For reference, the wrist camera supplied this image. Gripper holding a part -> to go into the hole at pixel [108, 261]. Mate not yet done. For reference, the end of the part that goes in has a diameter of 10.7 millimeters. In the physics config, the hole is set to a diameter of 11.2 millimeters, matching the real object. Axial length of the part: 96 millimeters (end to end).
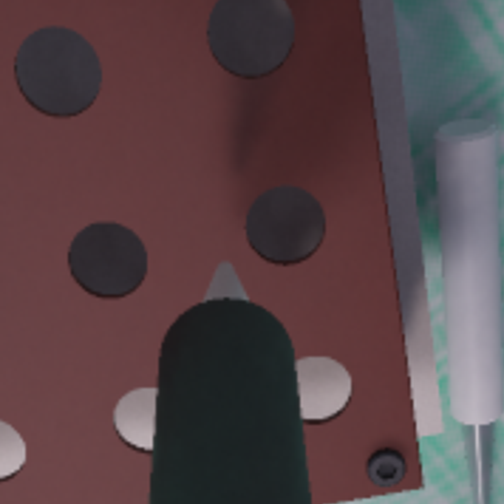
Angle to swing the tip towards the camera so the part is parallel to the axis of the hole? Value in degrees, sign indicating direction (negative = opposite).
+0.1
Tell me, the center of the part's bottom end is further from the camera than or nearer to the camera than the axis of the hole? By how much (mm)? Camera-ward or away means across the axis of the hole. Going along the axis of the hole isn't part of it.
nearer, 4.5 mm
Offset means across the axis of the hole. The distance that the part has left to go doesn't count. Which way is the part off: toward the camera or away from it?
Toward the camera, 4.5 mm.
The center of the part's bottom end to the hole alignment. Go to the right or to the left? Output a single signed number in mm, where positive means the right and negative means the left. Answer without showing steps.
-16.0
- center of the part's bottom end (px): (225, 269)
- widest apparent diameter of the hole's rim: 81 px
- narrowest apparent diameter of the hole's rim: 76 px
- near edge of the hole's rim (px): (110, 221)
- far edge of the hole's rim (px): (106, 299)
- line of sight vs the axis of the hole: 21.1°
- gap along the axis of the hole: 10.1 mm
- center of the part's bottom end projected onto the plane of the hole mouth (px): (224, 242)
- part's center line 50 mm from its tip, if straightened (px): (228, 448)
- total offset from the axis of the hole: 16.6 mm
